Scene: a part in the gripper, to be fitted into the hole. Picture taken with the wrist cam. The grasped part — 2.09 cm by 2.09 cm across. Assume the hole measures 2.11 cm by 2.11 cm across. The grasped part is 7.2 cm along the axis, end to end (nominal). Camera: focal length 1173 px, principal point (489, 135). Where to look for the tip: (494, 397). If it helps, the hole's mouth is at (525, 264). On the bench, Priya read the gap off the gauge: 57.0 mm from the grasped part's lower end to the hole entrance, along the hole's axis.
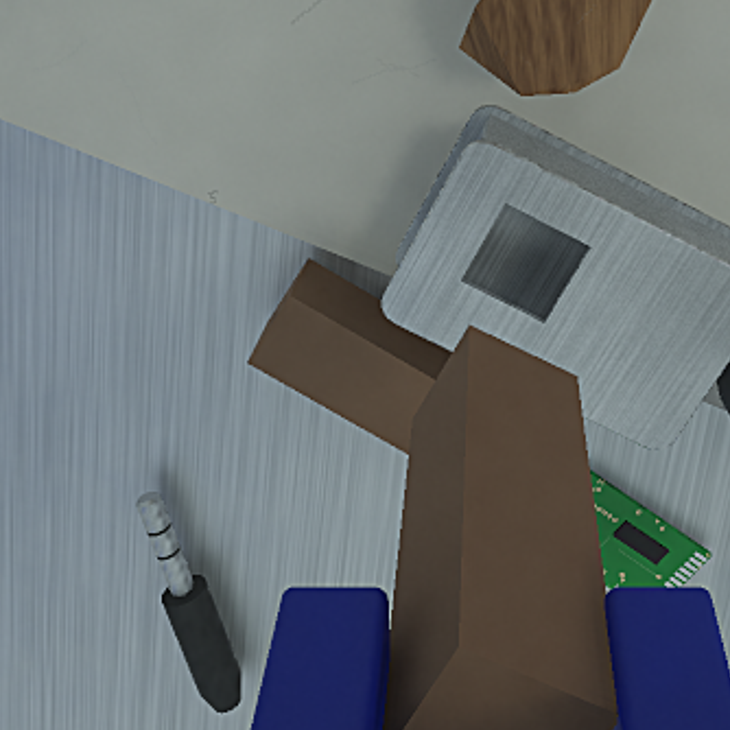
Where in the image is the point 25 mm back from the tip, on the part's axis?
(495, 488)

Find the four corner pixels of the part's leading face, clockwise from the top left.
(469, 324), (577, 376), (518, 467), (412, 418)

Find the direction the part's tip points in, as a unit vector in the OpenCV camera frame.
[0.00, -0.34, 0.94]

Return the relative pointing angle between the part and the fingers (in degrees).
0.0

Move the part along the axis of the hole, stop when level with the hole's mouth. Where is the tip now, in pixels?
(507, 259)

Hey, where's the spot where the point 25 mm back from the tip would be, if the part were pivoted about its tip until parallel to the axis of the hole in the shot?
(486, 484)

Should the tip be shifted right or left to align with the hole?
Right

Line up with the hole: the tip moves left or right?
Right

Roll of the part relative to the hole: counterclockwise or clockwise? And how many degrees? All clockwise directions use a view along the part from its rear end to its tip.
0.6 deg clockwise

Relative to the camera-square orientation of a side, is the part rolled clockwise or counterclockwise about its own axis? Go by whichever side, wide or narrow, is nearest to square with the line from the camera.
Clockwise

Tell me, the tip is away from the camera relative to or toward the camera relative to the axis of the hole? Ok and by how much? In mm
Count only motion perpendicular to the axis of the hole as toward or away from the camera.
0.9 mm toward

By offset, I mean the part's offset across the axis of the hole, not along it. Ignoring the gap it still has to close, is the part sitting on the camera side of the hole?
Yes

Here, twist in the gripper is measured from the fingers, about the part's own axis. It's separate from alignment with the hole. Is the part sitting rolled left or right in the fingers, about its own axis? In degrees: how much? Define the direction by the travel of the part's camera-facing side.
28.4 deg right

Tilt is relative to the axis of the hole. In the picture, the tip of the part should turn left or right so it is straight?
right

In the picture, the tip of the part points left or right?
left
